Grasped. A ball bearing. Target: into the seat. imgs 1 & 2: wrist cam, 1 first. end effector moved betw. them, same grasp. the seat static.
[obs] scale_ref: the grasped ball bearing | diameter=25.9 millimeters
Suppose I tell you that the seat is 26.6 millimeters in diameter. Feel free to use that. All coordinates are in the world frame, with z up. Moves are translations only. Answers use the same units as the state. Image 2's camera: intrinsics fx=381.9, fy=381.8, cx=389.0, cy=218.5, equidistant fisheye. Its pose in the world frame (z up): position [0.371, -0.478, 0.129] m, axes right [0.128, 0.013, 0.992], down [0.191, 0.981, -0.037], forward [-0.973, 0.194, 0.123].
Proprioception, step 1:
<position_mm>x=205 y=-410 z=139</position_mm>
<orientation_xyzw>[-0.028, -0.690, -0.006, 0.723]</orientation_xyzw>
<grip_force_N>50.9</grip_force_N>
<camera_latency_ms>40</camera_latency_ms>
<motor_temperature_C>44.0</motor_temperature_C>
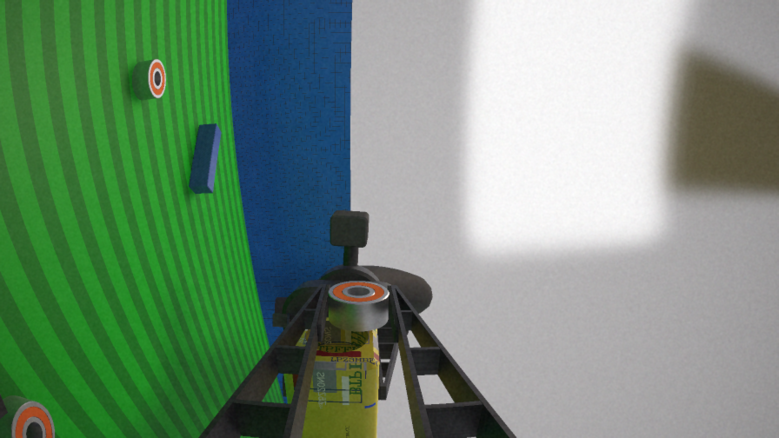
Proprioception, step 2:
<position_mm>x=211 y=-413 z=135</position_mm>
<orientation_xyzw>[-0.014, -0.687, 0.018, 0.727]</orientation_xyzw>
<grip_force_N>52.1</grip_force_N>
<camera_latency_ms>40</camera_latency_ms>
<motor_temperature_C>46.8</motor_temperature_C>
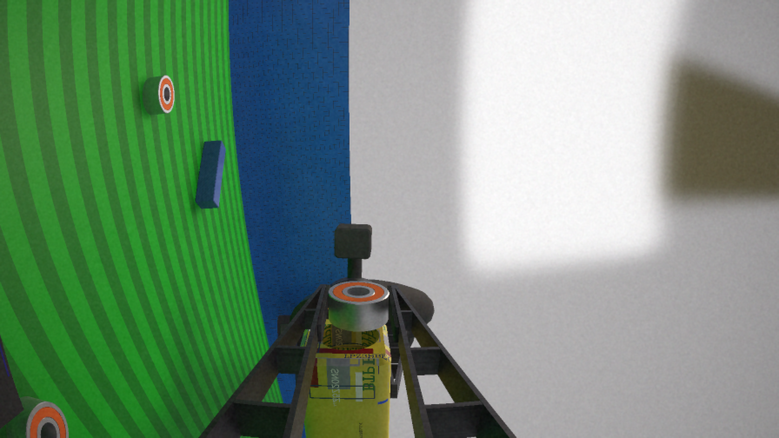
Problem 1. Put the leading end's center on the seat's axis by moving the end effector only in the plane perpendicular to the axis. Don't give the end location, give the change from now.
x=4 y=0 z=-4
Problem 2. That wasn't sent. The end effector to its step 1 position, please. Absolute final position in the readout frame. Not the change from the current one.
x=205 y=-410 z=139
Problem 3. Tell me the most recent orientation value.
[-0.014, -0.687, 0.018, 0.727]
